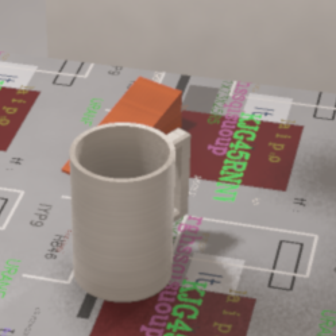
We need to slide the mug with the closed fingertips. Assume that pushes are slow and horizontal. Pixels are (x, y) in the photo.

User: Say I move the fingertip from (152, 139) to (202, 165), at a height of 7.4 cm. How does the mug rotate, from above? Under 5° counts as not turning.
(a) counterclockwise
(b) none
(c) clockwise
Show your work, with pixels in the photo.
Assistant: In the photo, it goes mostly right.
The center of mass is at (128, 215). Projected to the push's height, it's at (128, 182).
The push's line passes above the center of mass.
Pushing right, above the center of mass, turns it clockwise.
Answer: c
